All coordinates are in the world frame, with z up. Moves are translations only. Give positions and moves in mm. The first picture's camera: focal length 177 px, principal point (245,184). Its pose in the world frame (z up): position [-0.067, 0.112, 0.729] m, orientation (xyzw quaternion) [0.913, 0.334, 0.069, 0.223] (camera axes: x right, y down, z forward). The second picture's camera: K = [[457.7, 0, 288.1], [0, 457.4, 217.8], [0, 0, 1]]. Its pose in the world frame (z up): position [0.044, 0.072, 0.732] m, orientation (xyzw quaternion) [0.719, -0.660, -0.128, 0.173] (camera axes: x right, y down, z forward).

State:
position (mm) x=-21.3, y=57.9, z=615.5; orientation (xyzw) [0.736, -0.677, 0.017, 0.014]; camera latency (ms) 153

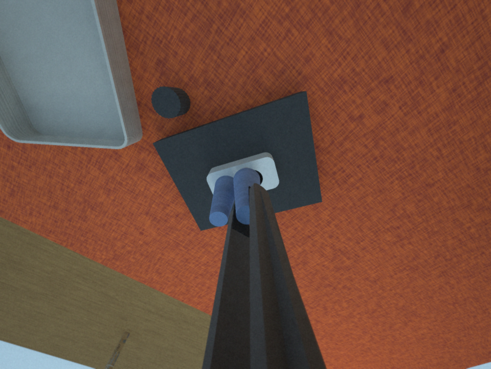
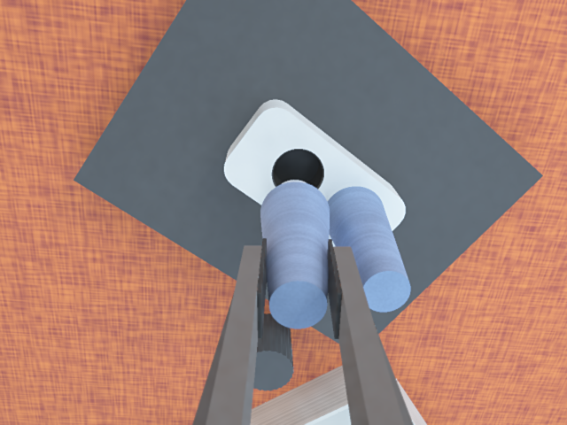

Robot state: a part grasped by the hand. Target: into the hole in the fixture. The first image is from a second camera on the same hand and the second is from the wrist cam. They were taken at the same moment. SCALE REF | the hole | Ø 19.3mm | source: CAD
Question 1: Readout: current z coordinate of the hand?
615.5

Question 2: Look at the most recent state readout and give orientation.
[0.736, -0.677, 0.017, 0.014]

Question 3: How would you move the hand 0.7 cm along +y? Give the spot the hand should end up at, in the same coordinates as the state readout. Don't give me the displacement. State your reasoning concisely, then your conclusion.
Now at x=-21.3, y=57.9, z=615.5
Move by x=0.0, y=7.0, z=0.0
x: -21.3 + 0.0 = -21.3
y: 57.9 + 7.0 = 64.9
z: 615.5 + 0.0 = 615.5
Answer: x=-21.3, y=64.9, z=615.5
